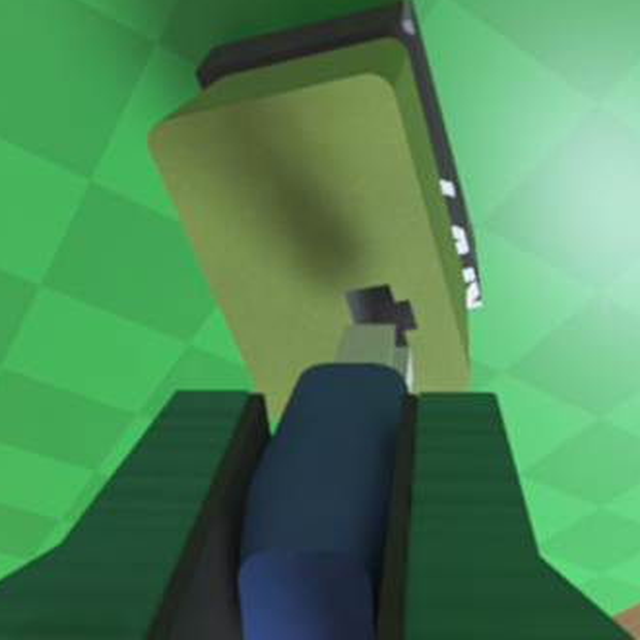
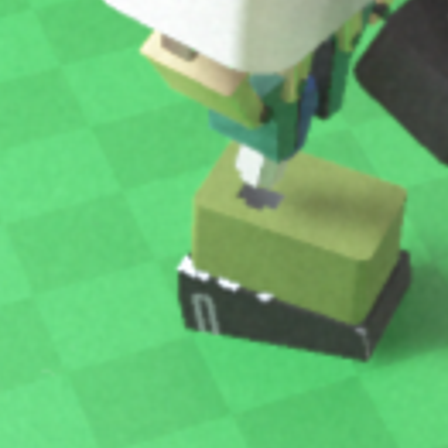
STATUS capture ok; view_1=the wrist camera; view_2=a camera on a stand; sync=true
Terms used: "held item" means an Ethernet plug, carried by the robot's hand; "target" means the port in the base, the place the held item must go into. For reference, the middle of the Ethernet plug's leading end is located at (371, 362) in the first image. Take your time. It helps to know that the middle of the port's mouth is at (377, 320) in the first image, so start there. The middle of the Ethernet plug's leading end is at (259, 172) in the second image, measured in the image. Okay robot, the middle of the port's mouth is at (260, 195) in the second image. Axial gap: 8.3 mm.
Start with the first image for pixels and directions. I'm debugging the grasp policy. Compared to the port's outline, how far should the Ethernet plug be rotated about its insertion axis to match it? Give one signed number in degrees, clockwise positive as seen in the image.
-12°
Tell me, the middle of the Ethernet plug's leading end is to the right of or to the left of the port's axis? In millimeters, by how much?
0.4 mm right
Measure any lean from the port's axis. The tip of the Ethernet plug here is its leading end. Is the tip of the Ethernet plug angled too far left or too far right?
Too far right
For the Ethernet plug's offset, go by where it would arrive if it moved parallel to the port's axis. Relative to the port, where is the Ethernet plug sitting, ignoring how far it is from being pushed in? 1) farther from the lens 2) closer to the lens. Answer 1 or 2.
1
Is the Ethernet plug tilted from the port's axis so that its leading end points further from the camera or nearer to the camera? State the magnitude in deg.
10° further
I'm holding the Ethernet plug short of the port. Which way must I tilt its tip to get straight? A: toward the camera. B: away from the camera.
A
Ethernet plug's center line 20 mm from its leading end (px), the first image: (347, 463)
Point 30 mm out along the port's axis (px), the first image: (343, 497)
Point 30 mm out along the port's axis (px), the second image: (266, 112)
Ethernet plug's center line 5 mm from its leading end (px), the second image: (262, 160)
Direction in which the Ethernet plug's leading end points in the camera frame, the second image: [-0.32, 0.54, 0.78]
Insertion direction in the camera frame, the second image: [-0.17, 0.63, 0.76]
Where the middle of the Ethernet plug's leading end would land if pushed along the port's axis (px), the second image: (257, 195)
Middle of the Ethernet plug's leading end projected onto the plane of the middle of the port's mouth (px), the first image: (378, 325)
